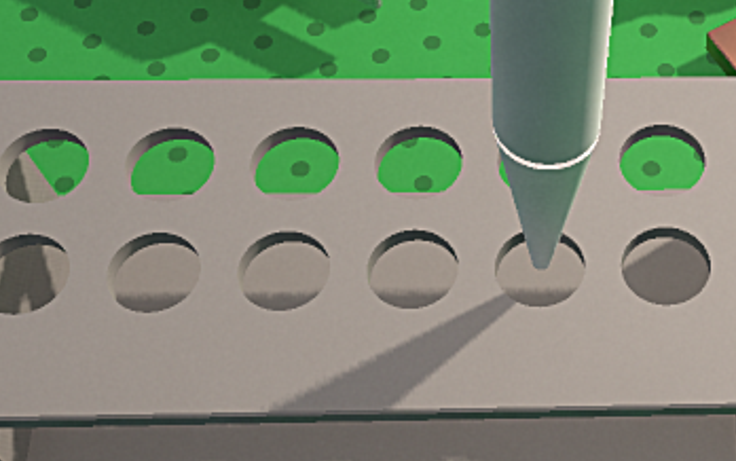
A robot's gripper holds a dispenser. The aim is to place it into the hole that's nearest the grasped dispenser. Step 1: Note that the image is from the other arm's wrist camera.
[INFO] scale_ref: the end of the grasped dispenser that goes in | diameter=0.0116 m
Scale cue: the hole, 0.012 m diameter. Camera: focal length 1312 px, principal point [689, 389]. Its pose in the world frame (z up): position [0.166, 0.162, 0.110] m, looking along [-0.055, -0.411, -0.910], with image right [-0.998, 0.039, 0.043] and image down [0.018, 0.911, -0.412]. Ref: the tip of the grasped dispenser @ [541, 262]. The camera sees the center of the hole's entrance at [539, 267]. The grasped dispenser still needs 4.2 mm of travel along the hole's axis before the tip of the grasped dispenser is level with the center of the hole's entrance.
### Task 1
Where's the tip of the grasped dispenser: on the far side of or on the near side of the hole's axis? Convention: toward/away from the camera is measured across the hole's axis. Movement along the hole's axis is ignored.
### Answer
Near side
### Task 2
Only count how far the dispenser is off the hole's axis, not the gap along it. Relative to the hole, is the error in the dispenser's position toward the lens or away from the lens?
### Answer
Toward the lens
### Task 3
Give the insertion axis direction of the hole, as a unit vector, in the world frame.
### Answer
[0.00, 0.00, -1.00]
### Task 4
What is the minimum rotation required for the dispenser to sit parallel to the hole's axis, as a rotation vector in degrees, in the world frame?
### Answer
[0, 5, 0]
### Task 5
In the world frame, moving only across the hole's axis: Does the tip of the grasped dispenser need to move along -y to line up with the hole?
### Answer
Yes
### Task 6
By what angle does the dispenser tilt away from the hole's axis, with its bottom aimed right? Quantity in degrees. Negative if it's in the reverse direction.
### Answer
-5
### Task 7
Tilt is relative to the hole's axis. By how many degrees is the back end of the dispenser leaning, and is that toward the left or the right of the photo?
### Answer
5°, toward the right.
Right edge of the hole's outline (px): [584, 262]
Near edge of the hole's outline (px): [544, 306]
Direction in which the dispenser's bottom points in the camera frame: [-0.12, 0.42, 0.90]
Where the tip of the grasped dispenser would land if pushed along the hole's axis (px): [543, 278]
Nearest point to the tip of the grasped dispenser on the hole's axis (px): [537, 251]
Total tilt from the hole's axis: 5°
